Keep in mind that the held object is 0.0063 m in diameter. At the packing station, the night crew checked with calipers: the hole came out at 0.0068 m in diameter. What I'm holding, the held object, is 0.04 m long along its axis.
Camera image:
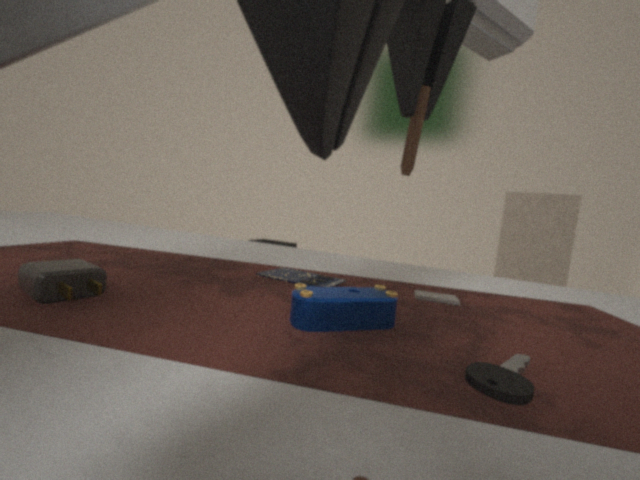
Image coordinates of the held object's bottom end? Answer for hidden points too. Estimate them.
(405, 175)
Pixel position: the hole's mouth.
(354, 290)
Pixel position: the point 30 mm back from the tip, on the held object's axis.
(418, 110)
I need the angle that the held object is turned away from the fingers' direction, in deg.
7.1°
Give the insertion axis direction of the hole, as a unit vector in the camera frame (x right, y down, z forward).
[-0.09, 0.99, 0.09]
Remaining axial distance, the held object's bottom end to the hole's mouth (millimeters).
64.6 mm
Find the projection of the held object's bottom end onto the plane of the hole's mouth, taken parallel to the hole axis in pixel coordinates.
(390, 304)
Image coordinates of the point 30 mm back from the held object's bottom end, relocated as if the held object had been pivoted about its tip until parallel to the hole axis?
(412, 111)
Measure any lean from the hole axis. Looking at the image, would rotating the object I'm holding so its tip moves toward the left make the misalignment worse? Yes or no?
Yes
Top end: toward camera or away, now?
toward
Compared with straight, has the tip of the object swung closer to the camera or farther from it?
farther
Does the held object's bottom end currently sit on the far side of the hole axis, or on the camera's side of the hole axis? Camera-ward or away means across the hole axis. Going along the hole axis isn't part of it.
camera's side
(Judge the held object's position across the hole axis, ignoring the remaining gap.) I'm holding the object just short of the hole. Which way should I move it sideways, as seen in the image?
Left.
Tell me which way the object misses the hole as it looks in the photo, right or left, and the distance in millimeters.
Right, 19.9 millimeters
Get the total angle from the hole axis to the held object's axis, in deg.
7.1°
